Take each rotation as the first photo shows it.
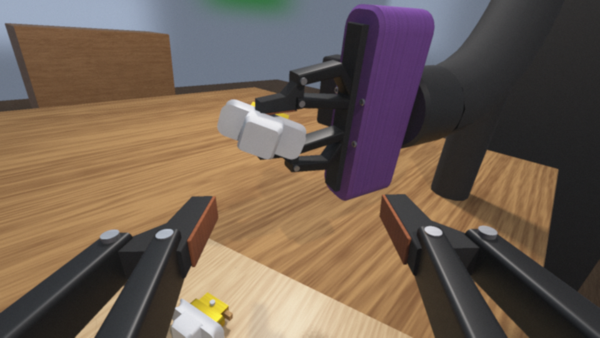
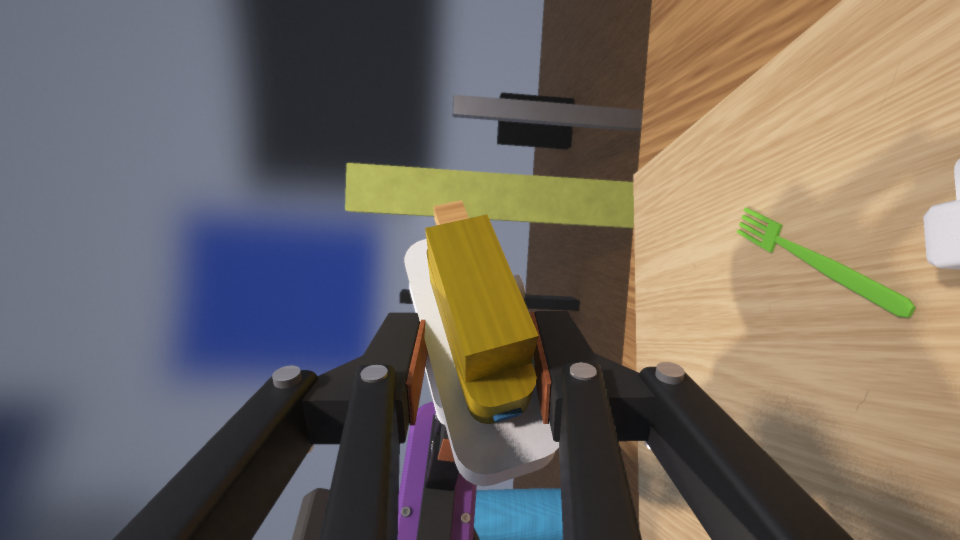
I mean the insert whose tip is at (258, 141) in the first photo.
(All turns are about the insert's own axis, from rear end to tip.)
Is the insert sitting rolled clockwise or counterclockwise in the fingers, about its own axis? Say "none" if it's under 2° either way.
clockwise

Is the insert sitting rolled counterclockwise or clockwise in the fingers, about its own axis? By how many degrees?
clockwise, 17°
